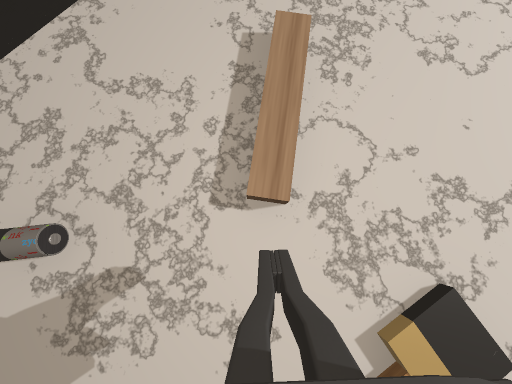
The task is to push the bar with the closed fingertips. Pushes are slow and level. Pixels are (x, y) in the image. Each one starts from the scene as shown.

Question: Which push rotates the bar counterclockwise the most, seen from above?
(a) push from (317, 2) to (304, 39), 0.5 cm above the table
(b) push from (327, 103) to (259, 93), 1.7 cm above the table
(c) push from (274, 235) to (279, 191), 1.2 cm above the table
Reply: (b)

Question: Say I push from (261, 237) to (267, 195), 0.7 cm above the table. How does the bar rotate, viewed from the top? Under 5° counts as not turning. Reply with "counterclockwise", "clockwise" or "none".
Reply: none

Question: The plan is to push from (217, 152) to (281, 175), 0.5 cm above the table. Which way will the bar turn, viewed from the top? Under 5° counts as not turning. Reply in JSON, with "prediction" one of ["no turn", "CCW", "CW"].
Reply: {"prediction": "CCW"}

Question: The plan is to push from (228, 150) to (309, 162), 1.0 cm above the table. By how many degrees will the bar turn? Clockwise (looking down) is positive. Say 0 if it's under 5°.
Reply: -32

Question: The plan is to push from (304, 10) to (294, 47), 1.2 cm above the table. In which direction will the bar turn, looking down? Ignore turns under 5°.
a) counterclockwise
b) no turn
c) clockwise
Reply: b

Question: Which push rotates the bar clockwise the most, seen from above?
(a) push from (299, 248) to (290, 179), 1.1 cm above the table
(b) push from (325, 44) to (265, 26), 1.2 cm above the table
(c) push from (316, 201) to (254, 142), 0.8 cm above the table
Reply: (c)
